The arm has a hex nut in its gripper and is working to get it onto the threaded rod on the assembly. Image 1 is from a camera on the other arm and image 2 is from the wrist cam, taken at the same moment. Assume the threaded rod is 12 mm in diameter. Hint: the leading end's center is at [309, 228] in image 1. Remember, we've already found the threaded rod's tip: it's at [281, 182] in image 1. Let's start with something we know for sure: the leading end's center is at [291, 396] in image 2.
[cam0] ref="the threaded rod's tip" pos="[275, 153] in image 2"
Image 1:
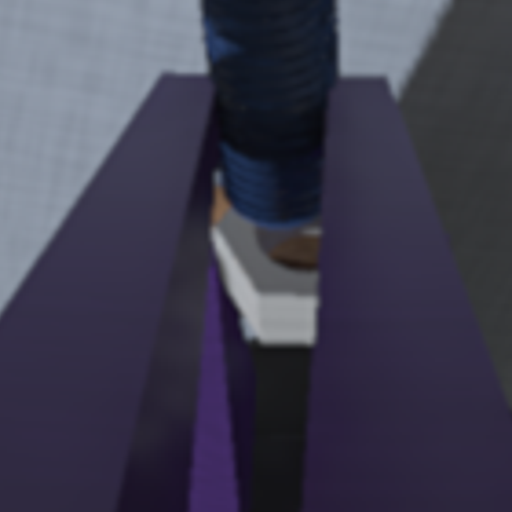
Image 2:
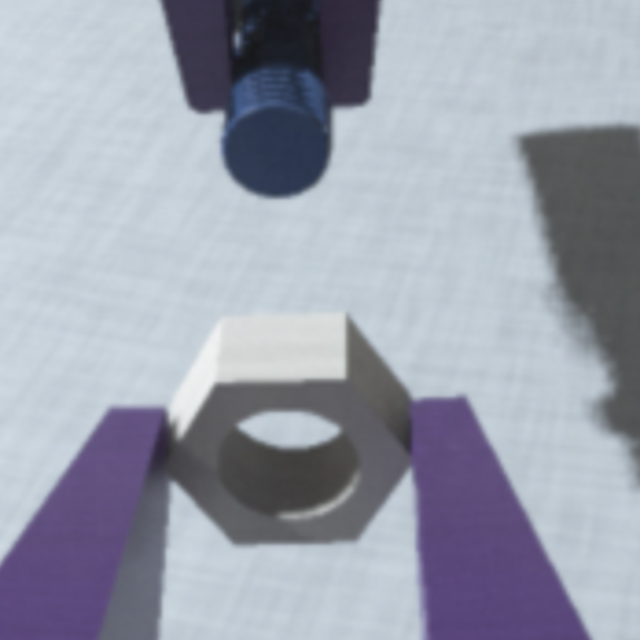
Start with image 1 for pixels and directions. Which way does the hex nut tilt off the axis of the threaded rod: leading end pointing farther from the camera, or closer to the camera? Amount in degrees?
0 degrees
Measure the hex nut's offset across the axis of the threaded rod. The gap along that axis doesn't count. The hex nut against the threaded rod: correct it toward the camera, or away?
toward the camera
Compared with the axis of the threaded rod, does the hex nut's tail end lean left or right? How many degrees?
0 degrees
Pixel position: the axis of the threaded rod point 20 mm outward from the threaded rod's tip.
[289, 291]
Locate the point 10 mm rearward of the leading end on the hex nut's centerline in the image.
[312, 274]
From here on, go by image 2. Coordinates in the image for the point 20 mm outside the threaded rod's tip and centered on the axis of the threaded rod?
[267, 255]
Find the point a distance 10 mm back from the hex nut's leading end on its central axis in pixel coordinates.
[288, 464]
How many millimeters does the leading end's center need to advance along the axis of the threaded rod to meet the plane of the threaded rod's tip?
25.6 mm
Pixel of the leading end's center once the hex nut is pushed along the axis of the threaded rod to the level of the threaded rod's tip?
[298, 252]
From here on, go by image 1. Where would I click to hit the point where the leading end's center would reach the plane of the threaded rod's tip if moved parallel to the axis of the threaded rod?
[302, 88]
